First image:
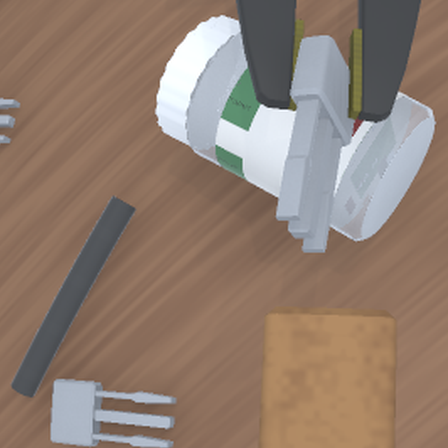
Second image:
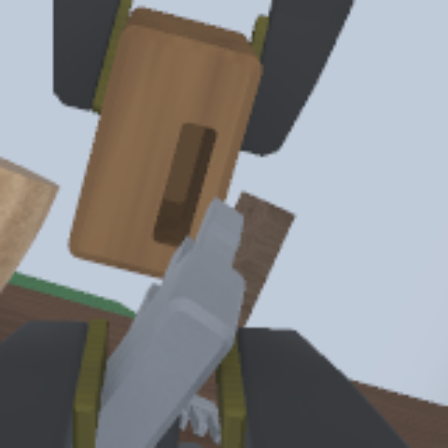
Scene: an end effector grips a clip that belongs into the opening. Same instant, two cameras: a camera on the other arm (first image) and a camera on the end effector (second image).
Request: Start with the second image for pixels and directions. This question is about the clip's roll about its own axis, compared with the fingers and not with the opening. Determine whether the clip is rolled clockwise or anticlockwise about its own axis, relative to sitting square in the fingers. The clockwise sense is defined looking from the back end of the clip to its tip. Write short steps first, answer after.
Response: Across its tip, its midline runs from [180, 245] to [209, 265]
Square in the fingers, that would run from [177, 253] to [212, 256]
So it's rolled about 32° clockwise
=> Clockwise
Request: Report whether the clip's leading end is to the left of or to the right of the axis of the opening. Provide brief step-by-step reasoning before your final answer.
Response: Tip at [194, 255], opening at [184, 186]
Gap along the axis ≈ 23.2 mm
Pushed straight in, it lands at [192, 213]
Its miss has a component of 8.5 px to the right
Scale that way ≈ 6.34 px/mm
Offset = 8.5 / 6.34 = 1.3 mm
=> Right
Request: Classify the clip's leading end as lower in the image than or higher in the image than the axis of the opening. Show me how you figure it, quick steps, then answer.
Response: Tip at [194, 255], opening at [184, 186]
Gap along the axis ≈ 23.2 mm
Pushed straight in, it lands at [192, 213]
Its miss has a component of 27.3 px toward the bottom of the picture
Scale that way ≈ 6.15 px/mm
Offset = 27.3 / 6.15 = 4.4 mm
=> Lower
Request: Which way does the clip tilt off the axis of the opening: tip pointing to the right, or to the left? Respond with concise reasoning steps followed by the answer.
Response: Tip at [194, 255]
30 mm back along its center line: [166, 336]
If it were straight, that would be at [198, 329]
The difference has a component of 32.2 px to the left
At about 8.63 px/mm, that's 32.2 / 8.63 = 3.7 mm
Its back end leans asin(3.7 / 30) = 7° that way, so its tip points to the right
=> Right
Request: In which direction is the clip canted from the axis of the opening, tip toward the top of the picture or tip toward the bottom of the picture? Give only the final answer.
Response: Up
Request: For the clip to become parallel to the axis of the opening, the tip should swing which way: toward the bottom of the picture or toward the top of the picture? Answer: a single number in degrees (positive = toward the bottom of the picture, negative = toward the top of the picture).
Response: 2
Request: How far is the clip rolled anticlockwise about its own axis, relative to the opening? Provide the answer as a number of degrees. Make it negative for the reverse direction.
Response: -19
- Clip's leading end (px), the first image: [301, 235]
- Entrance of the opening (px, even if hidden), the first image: [308, 336]
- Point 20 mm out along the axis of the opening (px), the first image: [312, 242]
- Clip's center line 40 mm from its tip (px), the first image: [327, 88]
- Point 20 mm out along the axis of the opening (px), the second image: [185, 218]
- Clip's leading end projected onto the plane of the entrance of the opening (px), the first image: [297, 340]
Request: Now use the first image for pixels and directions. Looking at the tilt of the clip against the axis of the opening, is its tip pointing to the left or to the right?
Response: Left
